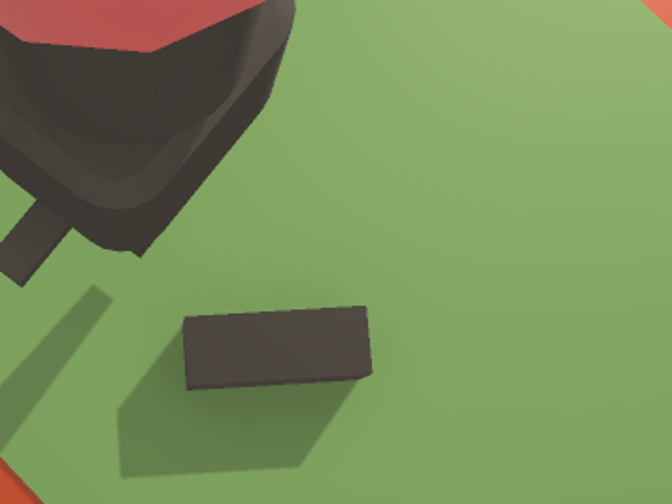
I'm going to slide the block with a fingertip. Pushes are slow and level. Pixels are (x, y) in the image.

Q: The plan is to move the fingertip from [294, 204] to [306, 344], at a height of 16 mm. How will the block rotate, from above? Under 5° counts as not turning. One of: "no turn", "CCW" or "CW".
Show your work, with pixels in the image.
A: In the image, it goes mostly down.
The center of mass is at [274, 349].
The push's line passes right of the center of mass.
Pushing down, right of the center of mass, turns it clockwise.
Answer: CW
